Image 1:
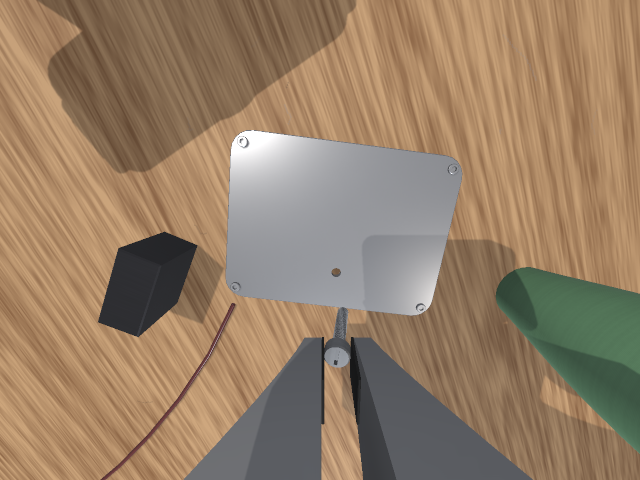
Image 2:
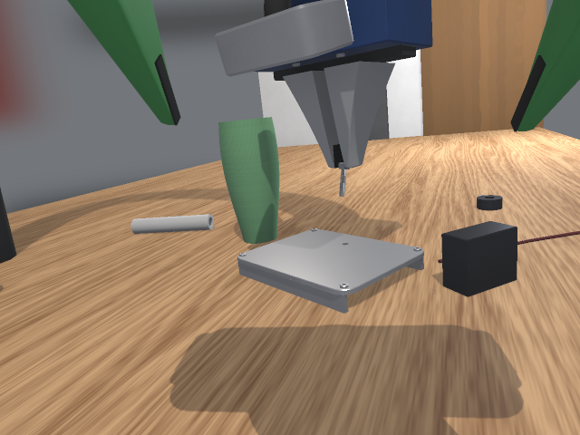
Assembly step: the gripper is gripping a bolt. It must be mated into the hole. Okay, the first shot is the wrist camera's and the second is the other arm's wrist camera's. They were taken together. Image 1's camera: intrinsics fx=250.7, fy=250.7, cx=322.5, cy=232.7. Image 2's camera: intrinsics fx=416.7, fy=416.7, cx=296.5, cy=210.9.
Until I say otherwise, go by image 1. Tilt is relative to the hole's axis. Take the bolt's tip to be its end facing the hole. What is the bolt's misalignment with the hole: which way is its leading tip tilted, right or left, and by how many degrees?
Right, 9 degrees
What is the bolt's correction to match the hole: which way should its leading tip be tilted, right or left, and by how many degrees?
Left, 9 degrees
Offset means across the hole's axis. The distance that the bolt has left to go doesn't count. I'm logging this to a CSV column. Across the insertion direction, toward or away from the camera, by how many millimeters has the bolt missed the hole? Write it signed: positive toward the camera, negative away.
-1.6
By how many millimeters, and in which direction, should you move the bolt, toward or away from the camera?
1.6 mm toward the camera
